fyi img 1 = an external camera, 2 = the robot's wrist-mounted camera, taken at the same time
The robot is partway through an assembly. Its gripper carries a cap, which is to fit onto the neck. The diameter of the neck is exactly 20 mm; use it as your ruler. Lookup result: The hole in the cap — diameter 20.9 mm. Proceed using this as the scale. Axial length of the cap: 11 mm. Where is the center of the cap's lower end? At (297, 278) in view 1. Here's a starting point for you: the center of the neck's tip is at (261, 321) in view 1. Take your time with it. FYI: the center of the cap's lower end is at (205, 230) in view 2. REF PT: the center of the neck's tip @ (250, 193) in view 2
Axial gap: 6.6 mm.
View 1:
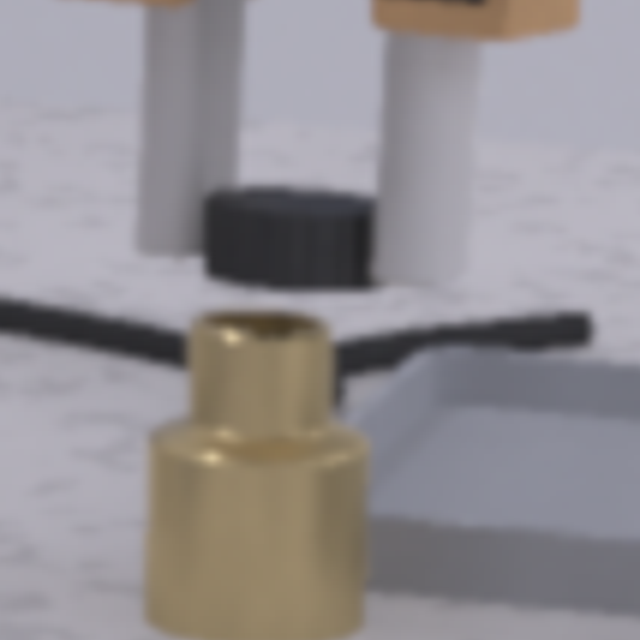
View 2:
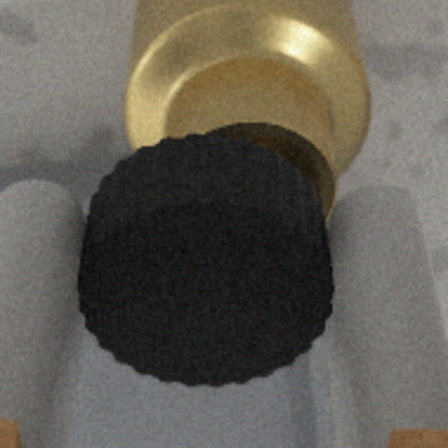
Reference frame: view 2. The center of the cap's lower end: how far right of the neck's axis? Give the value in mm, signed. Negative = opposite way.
-5.0
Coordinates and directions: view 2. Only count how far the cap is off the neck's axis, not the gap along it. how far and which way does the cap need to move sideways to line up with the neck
5.0 mm right
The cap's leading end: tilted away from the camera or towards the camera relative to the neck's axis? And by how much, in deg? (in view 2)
Towards, 2°
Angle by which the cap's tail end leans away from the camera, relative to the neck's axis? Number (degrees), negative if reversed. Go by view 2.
+2
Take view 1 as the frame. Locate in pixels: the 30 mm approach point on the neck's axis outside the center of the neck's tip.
(266, 108)
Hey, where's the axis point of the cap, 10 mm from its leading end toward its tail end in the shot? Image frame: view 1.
(299, 207)
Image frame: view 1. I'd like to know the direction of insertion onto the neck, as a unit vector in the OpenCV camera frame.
[-0.06, 0.95, 0.31]
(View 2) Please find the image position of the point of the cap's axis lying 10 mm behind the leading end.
(205, 293)
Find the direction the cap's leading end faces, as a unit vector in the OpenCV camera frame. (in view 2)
[0.03, -0.62, 0.79]
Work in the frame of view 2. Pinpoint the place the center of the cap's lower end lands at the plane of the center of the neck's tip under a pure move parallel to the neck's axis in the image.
(206, 195)
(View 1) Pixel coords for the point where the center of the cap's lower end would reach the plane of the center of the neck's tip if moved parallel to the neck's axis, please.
(295, 325)
